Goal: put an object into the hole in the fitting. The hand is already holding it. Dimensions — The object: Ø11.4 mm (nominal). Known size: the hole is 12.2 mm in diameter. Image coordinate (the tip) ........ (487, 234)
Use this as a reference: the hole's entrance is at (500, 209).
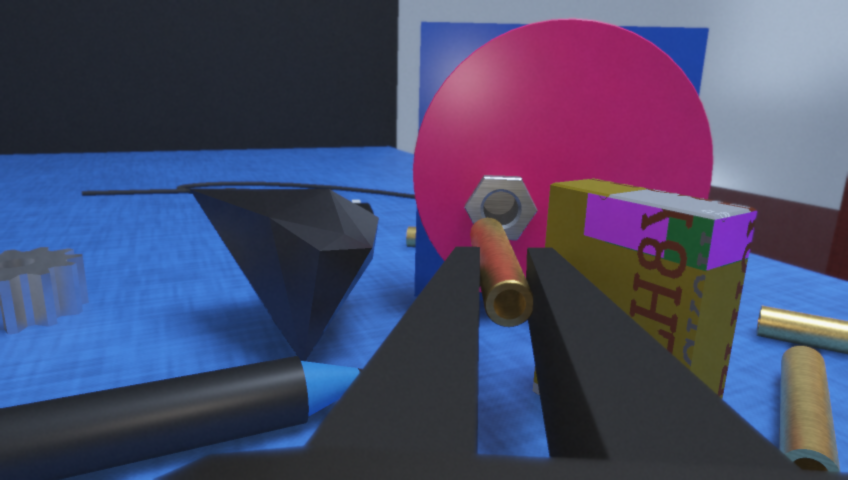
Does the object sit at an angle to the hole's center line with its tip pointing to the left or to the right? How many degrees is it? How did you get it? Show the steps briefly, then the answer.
Tip at (487, 234)
50 mm back along its center line: (503, 286)
If it were straight, that would be at (492, 286)
The difference has a component of 11.0 px to the right
At about 4.07 px/mm, that's 11.0 / 4.07 = 2.7 mm
Its back end leans asin(2.7 / 50) = 3° that way, so its tip points to the left
Answer: 3° left
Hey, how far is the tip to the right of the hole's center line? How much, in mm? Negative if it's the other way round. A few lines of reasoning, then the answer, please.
Tip at (487, 234), hole at (500, 209)
Gap along the axis ≈ 11.1 mm
Pushed straight in, it lands at (486, 226)
Its miss has a component of 14.1 px to the left
Scale that way ≈ 2.86 px/mm
Offset = 14.1 / 2.86 = 4.9 mm
Answer: -4.9
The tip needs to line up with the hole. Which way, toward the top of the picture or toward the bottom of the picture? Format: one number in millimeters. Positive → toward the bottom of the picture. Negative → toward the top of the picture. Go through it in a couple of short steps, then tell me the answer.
Tip at (487, 234), hole at (500, 209)
Gap along the axis ≈ 11.1 mm
Pushed straight in, it lands at (486, 226)
Its miss has a component of 17.1 px toward the bottom of the picture
Scale that way ≈ 2.77 px/mm
Offset = 17.1 / 2.77 = 6.2 mm
Answer: -6.2
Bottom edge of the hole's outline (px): (500, 226)
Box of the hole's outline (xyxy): [483, 192, 518, 226]
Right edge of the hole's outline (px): (518, 209)
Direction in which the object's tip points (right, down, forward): [0.02, -0.25, 0.97]
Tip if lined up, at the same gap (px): (502, 216)
